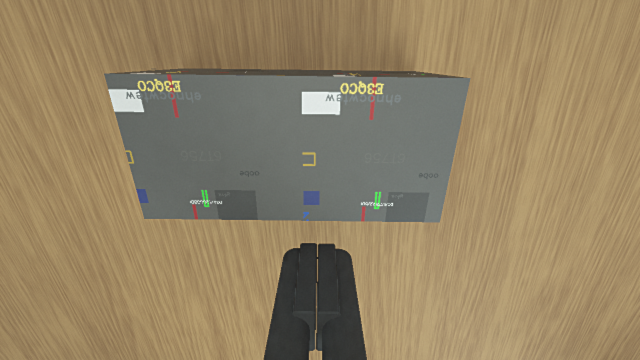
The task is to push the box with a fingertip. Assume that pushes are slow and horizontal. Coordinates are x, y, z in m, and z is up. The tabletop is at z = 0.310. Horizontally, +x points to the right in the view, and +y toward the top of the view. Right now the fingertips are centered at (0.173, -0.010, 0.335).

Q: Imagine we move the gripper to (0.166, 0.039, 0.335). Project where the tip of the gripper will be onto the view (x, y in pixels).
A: (299, 152)

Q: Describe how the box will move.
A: It slides along with almost no turn.

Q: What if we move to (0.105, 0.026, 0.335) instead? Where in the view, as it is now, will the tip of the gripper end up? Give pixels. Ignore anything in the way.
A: (143, 184)

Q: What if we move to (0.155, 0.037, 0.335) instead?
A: (269, 156)

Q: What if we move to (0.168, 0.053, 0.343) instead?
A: (300, 118)
